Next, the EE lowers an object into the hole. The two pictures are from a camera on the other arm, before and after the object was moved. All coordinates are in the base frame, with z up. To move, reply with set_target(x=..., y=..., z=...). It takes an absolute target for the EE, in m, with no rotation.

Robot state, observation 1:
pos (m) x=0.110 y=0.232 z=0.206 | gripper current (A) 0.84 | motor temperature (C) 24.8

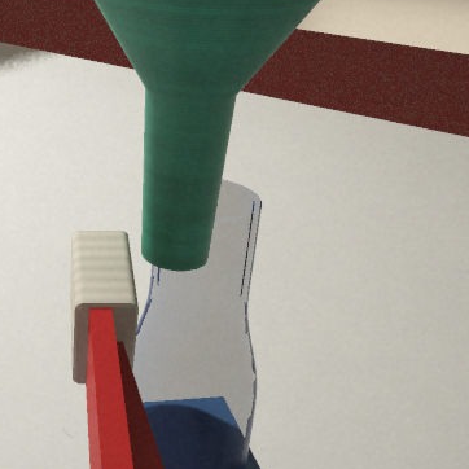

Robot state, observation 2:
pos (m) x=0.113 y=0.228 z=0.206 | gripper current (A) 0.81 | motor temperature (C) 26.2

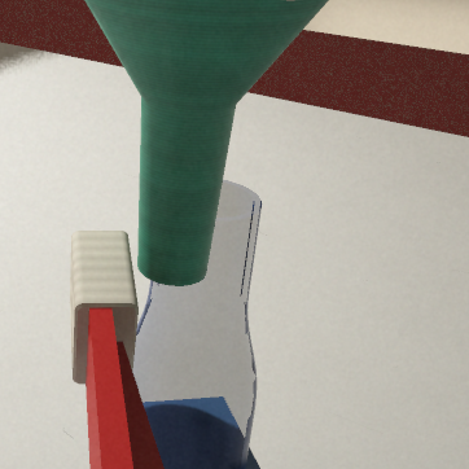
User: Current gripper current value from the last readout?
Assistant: 0.81 A
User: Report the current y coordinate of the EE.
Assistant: 0.228
